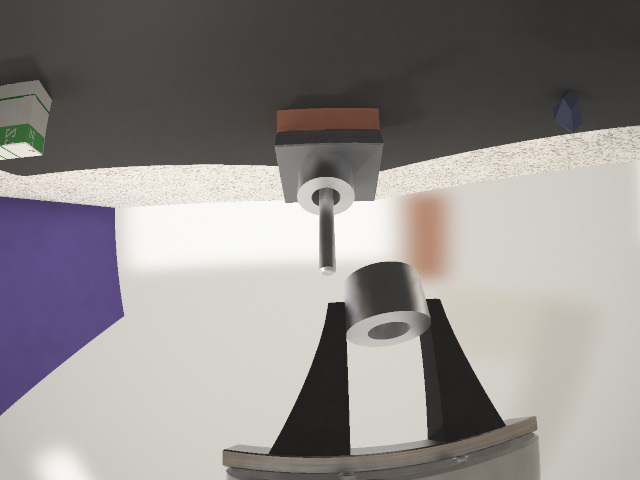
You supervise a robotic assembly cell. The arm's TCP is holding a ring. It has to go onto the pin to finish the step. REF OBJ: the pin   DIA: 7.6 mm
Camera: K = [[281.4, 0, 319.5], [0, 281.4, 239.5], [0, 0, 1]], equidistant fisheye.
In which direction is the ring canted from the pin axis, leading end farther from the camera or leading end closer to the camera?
farther
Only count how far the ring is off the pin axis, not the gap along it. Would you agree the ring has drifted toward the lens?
Yes
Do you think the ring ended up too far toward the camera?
Yes
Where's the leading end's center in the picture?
[381, 284]
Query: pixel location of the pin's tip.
[327, 273]
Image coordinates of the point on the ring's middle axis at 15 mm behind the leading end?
[387, 319]
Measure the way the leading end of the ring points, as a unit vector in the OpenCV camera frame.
[-0.03, -0.74, 0.67]
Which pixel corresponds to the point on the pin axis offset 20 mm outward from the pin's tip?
[328, 316]
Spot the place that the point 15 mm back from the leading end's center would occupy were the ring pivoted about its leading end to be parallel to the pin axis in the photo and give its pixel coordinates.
[385, 321]
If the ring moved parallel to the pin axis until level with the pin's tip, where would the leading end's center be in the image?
[378, 259]
